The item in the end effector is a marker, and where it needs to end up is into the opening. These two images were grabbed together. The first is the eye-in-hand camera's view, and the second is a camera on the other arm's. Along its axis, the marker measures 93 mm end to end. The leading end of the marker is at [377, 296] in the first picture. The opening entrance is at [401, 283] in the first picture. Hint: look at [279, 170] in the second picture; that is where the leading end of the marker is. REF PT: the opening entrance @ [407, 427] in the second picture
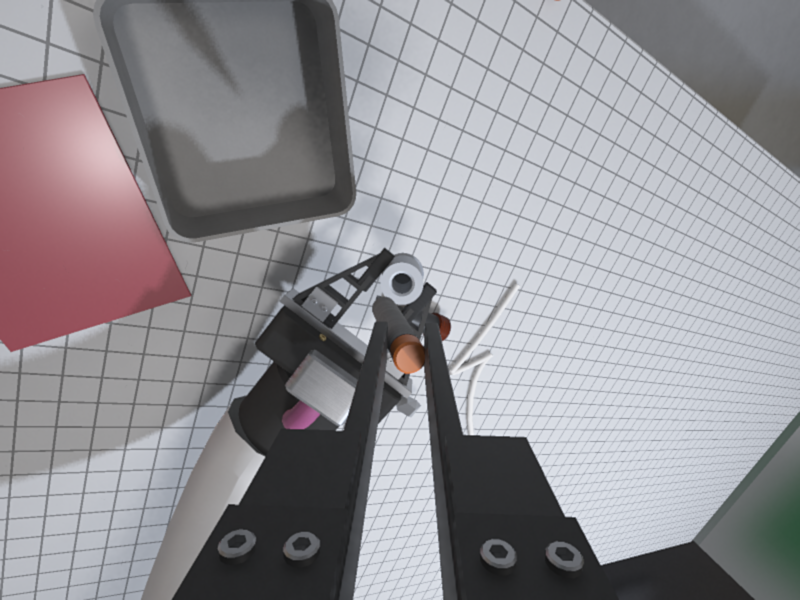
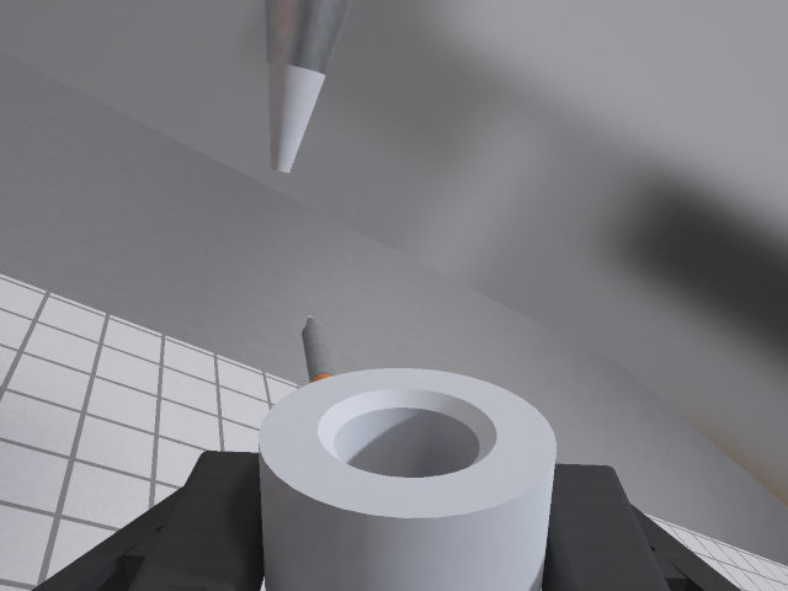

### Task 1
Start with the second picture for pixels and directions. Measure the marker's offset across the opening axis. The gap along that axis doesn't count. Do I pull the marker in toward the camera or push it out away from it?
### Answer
Push it out away from the camera, 9 mm.
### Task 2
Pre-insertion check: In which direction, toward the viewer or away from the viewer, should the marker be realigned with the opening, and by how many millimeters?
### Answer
Away from the viewer, 9 mm
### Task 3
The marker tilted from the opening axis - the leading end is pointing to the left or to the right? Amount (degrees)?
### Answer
left, 10°
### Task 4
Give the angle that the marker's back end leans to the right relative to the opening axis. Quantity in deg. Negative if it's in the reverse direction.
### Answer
10
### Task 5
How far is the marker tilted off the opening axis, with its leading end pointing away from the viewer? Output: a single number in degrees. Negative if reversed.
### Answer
-5
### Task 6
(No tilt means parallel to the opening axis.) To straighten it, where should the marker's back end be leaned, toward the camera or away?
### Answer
It should be leaned toward the camera.
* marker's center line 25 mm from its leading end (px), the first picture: [383, 308]
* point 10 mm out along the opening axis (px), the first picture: [401, 287]
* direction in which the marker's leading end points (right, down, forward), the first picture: [-0.18, -0.25, 0.95]
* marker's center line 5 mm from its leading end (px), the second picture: [292, 91]
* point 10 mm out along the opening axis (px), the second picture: [410, 322]
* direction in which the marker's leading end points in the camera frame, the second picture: [-0.20, 0.96, 0.20]
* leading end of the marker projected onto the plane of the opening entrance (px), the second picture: [289, 489]
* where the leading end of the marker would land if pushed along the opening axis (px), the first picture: [380, 287]
